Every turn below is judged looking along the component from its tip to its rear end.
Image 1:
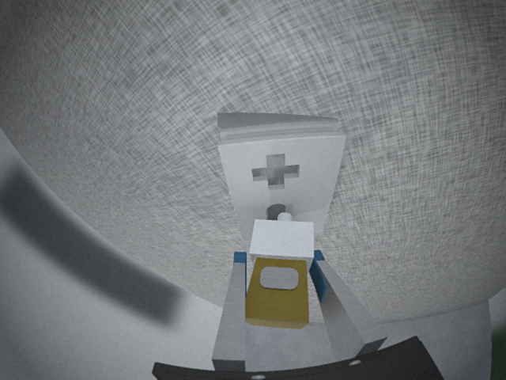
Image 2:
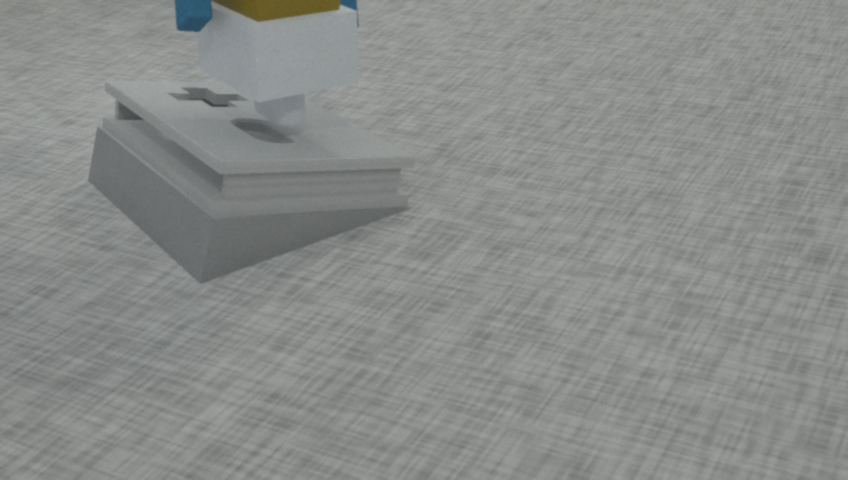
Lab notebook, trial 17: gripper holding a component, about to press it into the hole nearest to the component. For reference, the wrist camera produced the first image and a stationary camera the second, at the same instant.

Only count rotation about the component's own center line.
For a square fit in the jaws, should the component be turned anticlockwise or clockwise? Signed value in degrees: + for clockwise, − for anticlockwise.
-8
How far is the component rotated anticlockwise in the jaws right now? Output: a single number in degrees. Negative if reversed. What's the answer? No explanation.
-8
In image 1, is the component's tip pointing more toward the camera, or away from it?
Away
